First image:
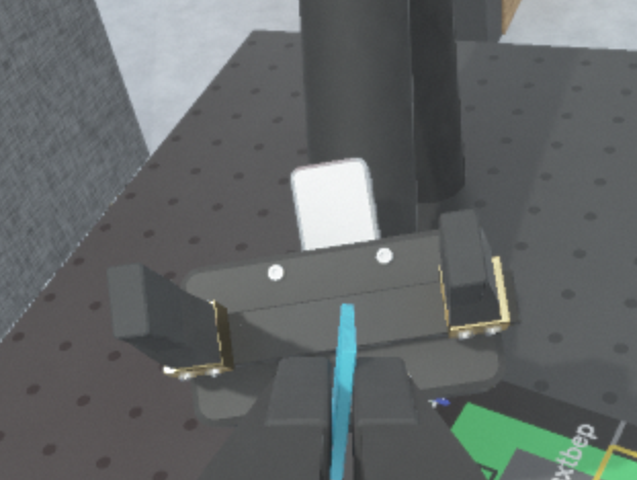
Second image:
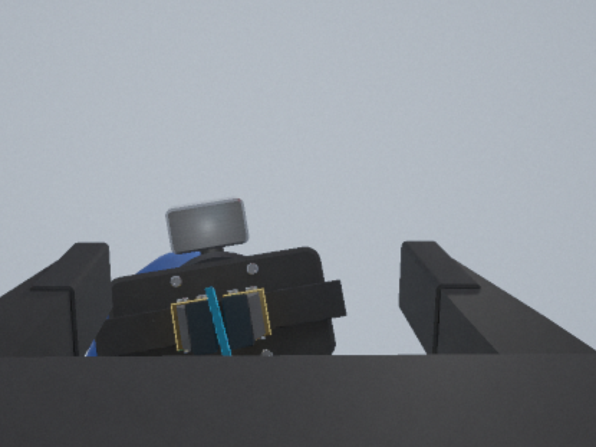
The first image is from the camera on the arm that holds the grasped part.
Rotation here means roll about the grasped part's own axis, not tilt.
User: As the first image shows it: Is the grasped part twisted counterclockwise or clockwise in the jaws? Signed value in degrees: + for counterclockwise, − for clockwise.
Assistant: -6
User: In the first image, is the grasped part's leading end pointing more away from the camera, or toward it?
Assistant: away
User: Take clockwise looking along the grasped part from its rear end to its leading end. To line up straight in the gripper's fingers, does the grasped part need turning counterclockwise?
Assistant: yes
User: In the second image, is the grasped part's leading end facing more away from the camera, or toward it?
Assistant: toward
